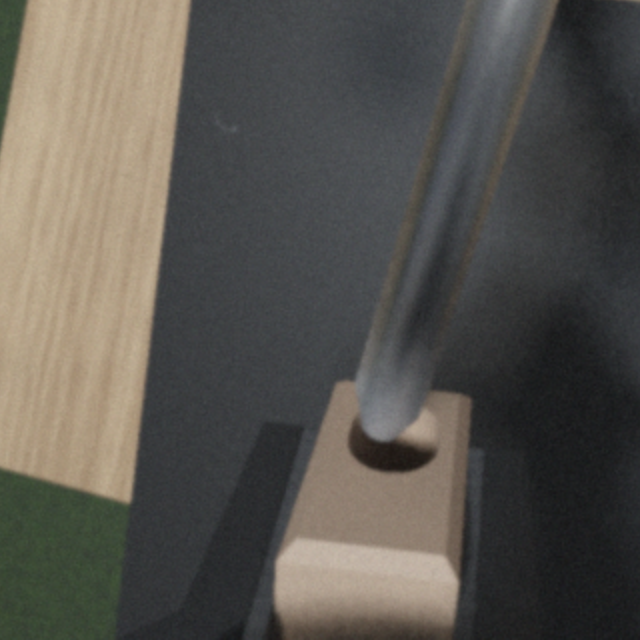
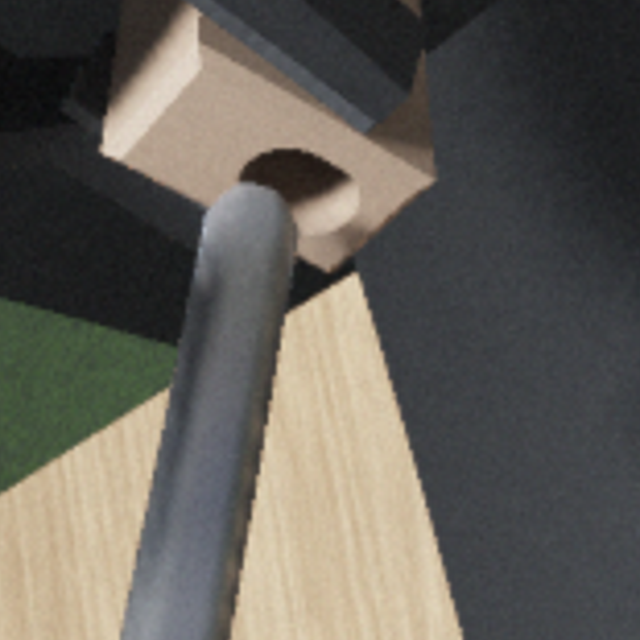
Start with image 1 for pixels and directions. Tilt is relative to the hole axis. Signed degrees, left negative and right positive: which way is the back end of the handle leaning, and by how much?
+11°
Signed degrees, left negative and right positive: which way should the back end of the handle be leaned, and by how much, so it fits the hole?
-11°
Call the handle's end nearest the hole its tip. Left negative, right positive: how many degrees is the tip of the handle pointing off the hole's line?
-11°
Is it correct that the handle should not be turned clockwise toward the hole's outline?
No
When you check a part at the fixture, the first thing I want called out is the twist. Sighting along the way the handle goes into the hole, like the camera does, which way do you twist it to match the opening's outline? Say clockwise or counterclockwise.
clockwise
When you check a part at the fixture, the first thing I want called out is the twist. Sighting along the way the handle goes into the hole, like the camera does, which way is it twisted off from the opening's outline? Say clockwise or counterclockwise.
counterclockwise
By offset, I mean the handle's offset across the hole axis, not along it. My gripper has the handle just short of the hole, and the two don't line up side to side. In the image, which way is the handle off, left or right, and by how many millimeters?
Left, 2 mm
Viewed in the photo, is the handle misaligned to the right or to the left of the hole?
Left
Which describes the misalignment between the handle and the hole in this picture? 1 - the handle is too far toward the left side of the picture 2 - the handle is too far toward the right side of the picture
1
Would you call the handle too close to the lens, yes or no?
Yes
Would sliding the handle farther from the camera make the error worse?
No
